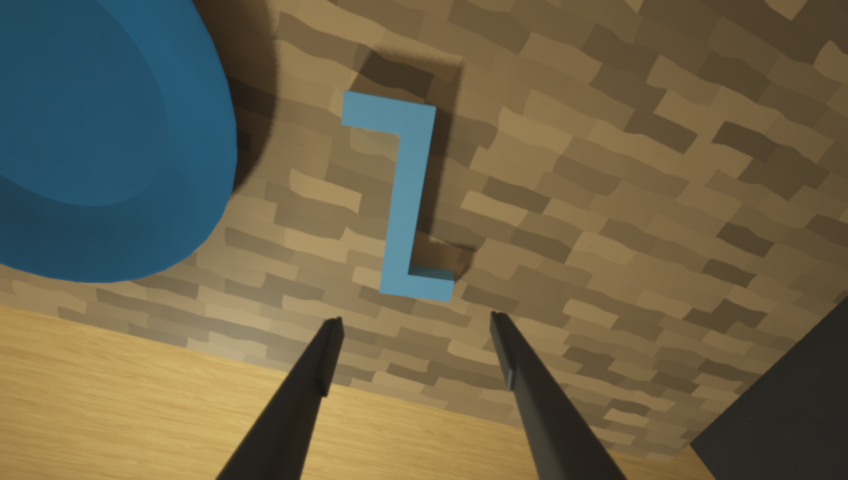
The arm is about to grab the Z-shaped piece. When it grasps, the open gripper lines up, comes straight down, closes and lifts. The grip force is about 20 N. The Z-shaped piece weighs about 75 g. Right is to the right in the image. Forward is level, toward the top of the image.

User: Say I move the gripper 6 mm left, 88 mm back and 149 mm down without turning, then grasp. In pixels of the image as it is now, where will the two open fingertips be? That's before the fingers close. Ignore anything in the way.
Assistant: (378, 294) and (440, 292)

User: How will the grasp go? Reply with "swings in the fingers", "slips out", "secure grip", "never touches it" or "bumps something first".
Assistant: bumps something first
